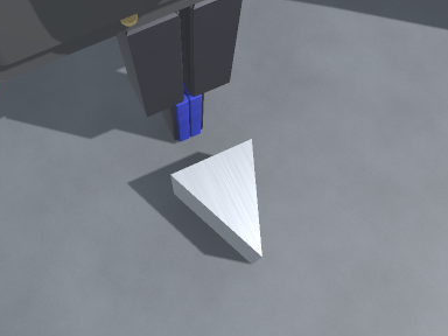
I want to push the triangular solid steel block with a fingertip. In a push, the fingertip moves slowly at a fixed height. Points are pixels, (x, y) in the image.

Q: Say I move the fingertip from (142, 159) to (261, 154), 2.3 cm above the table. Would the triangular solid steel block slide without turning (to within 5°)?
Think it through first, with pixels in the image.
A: In the image, it goes mostly right.
The center of mass is at (225, 198). Projected to the push's height, it's at (226, 192).
The push's line passes above the center of mass.
Pushing right, above the center of mass, turns it clockwise.
Answer: No.
